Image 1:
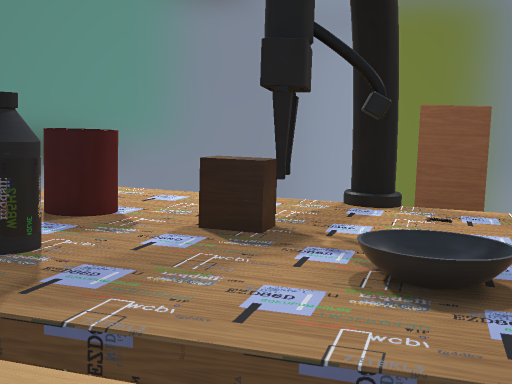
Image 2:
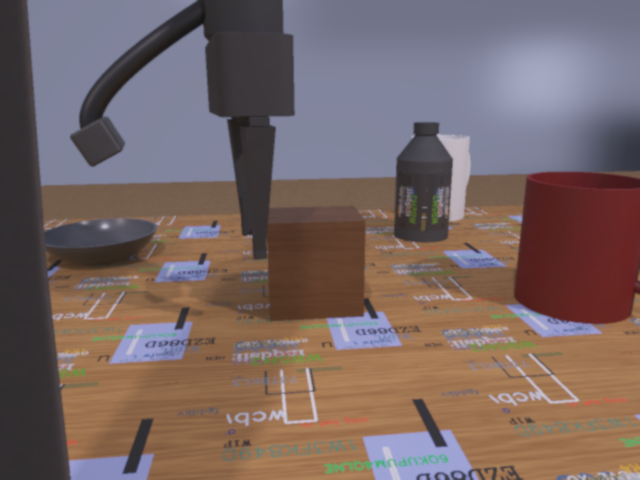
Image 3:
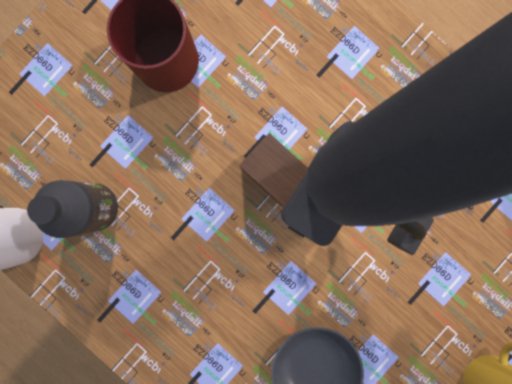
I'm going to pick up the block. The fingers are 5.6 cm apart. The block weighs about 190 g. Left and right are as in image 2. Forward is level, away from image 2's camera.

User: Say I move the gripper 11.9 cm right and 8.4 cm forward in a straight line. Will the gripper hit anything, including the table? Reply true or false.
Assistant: true
